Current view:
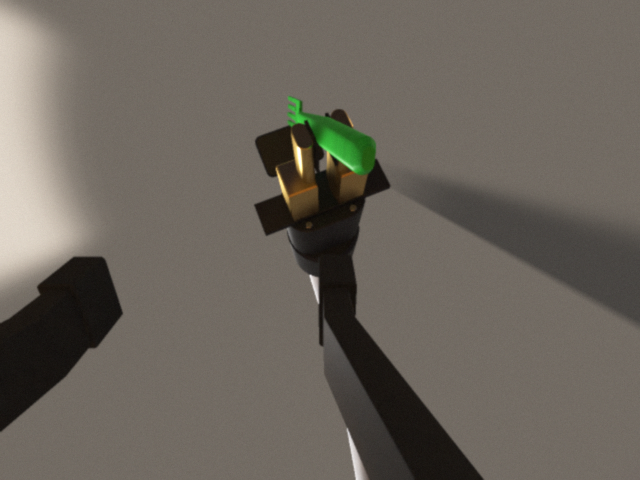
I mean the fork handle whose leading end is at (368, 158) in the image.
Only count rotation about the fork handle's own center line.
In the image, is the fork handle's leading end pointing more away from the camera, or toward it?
Toward

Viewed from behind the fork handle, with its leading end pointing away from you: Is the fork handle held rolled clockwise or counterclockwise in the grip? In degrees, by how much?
Counterclockwise, 20 deg

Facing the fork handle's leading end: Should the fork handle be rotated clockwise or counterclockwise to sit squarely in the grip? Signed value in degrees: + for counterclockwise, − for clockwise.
20

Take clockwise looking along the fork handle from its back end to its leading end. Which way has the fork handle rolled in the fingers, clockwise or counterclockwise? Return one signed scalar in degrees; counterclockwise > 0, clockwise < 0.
20

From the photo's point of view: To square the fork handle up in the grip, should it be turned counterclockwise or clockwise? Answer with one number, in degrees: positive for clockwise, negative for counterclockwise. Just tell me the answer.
-20
